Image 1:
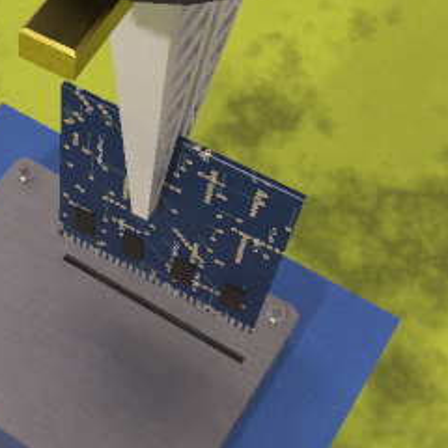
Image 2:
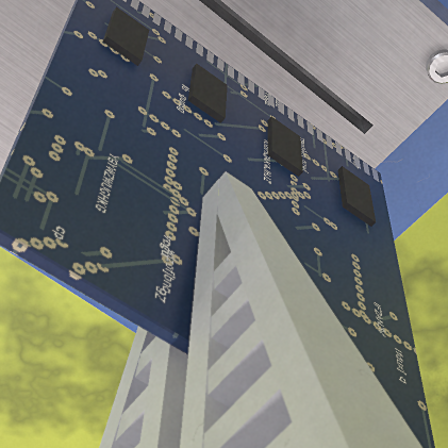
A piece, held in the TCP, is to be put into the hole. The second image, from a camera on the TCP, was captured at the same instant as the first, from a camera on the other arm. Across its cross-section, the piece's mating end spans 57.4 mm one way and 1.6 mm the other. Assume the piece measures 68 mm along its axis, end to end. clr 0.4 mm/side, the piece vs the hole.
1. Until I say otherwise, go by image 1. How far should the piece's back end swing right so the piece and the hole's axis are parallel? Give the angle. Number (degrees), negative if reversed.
1
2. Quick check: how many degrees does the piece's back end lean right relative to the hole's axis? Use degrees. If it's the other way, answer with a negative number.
-1
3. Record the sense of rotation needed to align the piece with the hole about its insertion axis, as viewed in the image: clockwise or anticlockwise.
clockwise
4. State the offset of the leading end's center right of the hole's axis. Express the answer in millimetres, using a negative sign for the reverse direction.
-0.9
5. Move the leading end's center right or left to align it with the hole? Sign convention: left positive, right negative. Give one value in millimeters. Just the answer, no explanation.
-0.9
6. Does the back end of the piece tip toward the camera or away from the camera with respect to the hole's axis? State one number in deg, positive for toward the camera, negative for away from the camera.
3
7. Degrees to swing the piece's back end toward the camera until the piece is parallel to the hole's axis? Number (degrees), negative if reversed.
-3
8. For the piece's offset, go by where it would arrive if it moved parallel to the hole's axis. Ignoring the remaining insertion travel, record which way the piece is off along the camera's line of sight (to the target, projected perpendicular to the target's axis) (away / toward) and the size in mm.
Toward, 1.7 mm
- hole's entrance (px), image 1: [151, 307]
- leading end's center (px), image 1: [153, 281]
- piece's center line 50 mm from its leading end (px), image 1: [171, 183]
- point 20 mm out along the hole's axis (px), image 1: [158, 272]
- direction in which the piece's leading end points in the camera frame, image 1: [0.03, 0.49, 0.87]
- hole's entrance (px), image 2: [248, 31]
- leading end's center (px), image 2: [241, 79]
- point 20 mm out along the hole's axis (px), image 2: [251, 77]
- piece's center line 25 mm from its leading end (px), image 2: [238, 158]
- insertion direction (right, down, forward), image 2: [0.02, -0.55, 0.83]
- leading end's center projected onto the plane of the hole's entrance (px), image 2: [240, 38]
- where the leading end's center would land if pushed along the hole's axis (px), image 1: [147, 311]
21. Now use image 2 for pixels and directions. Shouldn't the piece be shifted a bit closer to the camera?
Yes
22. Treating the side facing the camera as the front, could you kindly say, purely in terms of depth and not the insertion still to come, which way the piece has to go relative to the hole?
Toward the front
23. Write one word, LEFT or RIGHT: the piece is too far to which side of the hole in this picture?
LEFT
